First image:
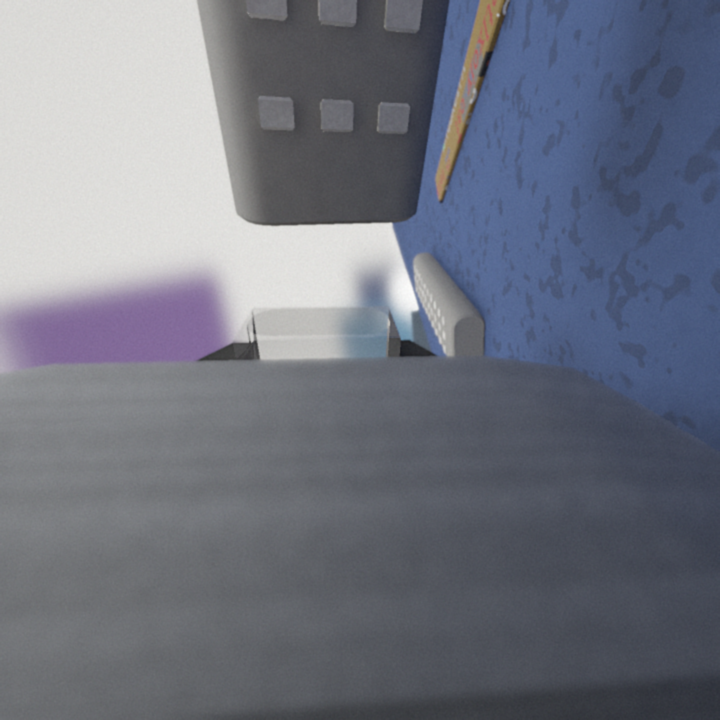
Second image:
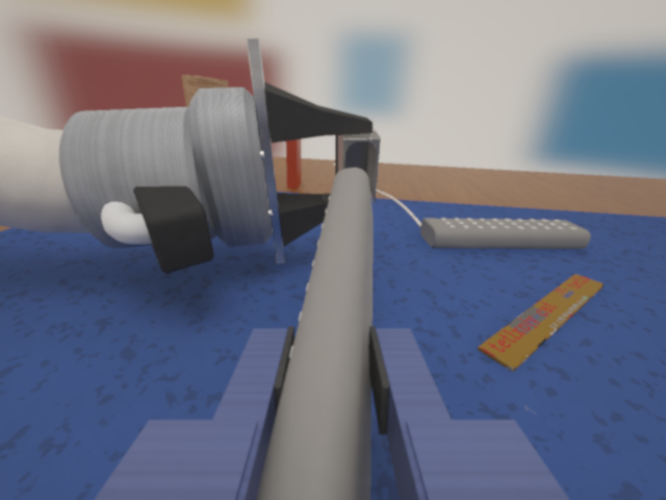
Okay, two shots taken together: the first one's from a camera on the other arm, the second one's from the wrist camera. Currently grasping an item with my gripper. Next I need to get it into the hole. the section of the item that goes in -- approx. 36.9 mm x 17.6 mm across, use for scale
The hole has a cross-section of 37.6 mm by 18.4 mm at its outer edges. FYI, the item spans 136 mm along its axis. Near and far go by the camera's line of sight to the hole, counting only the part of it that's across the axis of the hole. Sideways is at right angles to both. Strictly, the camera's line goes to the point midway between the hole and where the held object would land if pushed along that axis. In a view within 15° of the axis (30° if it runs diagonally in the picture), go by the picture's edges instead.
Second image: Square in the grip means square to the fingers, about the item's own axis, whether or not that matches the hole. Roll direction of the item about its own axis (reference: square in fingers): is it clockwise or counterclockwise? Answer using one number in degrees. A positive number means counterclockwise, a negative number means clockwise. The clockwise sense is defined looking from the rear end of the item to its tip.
10

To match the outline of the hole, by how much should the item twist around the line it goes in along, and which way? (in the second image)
Clockwise, 10°.

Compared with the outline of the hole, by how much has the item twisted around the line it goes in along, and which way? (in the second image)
Anticlockwise, 10°.

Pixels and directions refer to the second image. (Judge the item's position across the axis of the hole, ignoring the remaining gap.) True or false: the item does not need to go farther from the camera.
True

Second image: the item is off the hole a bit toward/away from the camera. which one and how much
away, 0.8 mm
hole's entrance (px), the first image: (319, 320)
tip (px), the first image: (328, 212)
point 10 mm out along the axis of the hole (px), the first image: (317, 284)
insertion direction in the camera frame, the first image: [-0.01, 0.87, 0.50]
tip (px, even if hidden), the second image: (354, 200)
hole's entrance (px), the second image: (360, 173)
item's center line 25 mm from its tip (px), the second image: (351, 226)
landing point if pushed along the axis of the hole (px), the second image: (348, 179)
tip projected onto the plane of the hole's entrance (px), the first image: (332, 331)
